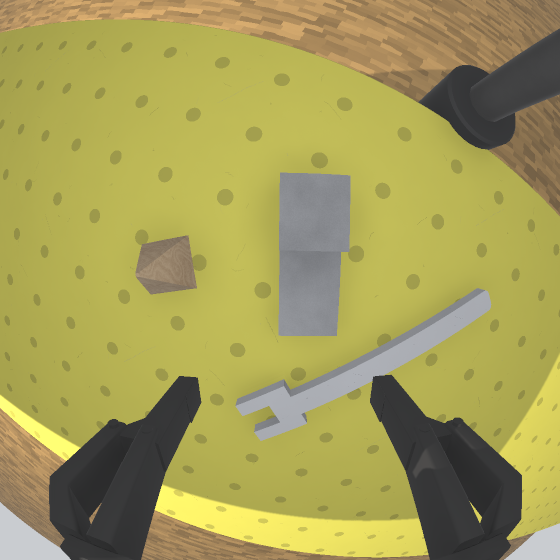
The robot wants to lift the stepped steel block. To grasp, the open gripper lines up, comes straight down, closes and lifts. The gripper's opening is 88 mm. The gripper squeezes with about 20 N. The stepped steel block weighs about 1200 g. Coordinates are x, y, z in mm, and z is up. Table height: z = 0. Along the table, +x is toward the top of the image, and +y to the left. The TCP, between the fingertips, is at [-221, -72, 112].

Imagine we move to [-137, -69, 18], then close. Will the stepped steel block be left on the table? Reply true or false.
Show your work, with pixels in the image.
Open fingertips: [224, 226] and [338, 225]
Their height above the table: 18 mm
Way in: a finger hits the stepped steel block at [345, 213].
Answer: true

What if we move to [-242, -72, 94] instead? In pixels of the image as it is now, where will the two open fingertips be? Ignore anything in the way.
[211, 404] and [358, 403]

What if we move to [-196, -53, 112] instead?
[159, 343] and [339, 346]

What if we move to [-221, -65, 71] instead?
[206, 357] and [343, 357]

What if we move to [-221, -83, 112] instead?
[220, 391] and [390, 387]
